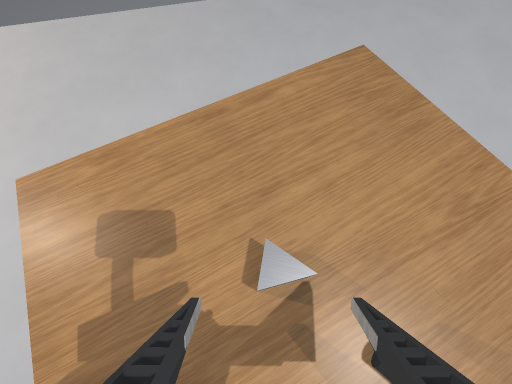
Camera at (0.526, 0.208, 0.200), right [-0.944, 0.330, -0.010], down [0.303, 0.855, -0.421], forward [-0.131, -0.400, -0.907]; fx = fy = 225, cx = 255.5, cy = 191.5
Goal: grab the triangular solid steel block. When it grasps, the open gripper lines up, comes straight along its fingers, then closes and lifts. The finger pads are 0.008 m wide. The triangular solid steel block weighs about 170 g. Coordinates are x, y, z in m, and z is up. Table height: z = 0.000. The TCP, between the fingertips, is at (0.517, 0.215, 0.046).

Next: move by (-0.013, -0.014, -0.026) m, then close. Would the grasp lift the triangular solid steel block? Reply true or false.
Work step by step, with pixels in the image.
Open fingertips: (221, 276) and (344, 276)
Their height above the table: 0.021 m
Way in: clear.
The fingers overlap it by 0.012 m from their tips.
Width at the pads: 0.042 m
Once gripped, the pads press on it head-on.
Weight: about 170 g
Center of mass: (278, 268)
The pads can hold that.
Answer: true

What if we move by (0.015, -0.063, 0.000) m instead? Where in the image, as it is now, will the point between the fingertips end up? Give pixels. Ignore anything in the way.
(224, 218)

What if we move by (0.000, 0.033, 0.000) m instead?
(297, 366)
